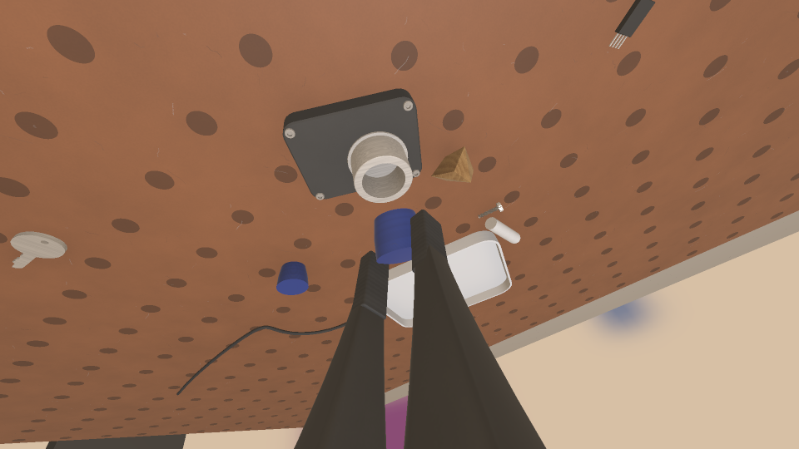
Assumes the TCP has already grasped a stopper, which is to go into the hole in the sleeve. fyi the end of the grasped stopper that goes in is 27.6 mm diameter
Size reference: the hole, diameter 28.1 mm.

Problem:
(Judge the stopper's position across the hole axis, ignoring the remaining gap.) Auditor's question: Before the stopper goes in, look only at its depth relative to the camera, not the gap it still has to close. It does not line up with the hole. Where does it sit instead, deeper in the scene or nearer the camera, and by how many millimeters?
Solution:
Nearer the camera, 1 mm
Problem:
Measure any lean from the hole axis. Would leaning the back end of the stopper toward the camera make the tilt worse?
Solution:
No
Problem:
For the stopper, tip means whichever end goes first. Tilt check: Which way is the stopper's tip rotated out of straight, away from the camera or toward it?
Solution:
The tip is rotated 21° toward the camera.
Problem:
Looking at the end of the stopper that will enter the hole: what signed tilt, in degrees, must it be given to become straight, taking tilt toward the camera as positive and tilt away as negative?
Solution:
-21°
